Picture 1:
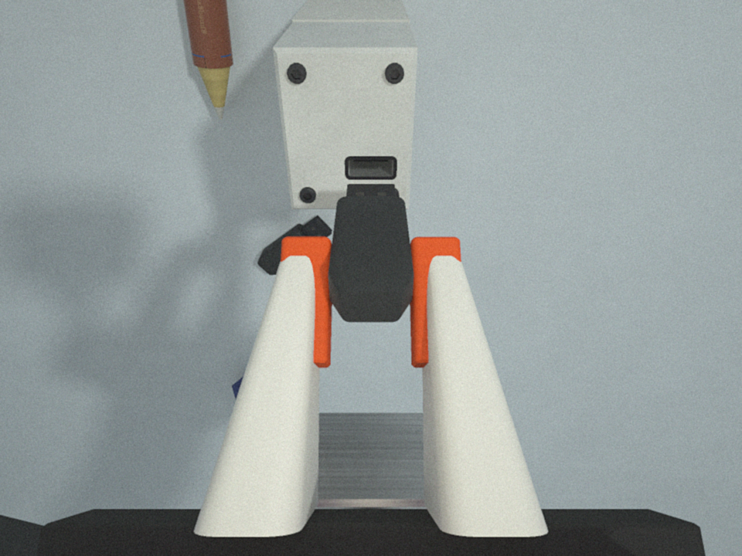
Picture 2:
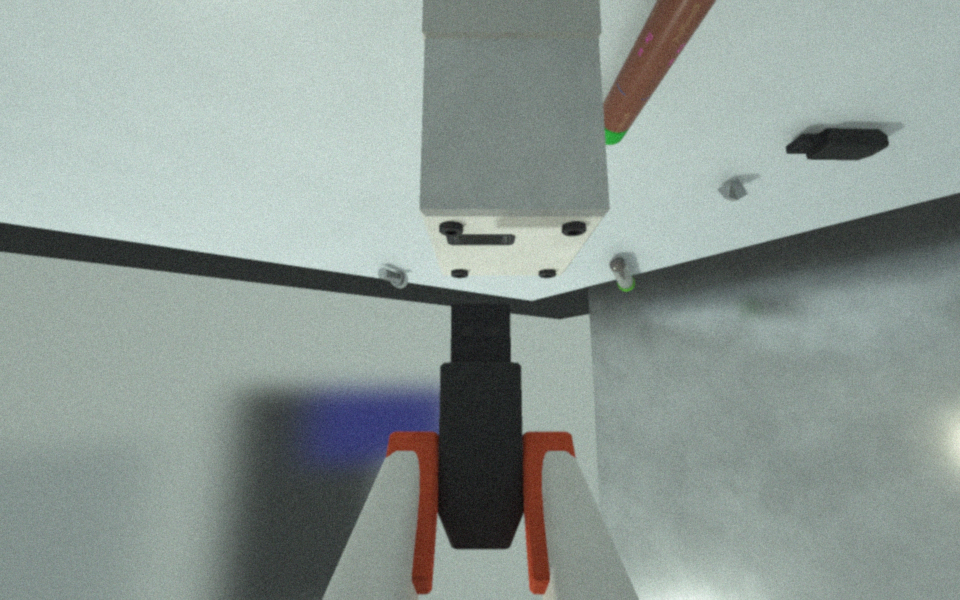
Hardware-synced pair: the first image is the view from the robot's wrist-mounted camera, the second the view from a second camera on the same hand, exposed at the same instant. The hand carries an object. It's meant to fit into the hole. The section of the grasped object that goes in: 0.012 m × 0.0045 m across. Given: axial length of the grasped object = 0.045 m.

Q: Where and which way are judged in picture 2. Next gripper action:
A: It's lined up and straight, so slide it straight in.
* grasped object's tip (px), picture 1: [371, 191]
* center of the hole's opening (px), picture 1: [370, 168]
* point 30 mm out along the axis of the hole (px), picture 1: [370, 223]
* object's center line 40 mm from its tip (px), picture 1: [370, 289]
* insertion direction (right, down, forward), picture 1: [0.00, -0.60, 0.80]
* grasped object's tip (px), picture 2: [480, 305]
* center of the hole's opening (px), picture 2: [480, 239]
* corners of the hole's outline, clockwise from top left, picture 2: [451, 235], [510, 235], [509, 243], [452, 243]
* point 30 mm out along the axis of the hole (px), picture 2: [480, 382]
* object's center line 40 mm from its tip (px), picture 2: [480, 513]
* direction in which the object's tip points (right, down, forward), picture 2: [0.00, -0.98, 0.20]
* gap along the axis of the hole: 1.4 cm
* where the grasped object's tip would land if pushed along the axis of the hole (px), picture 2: [480, 239]
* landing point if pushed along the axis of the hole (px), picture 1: [371, 168]
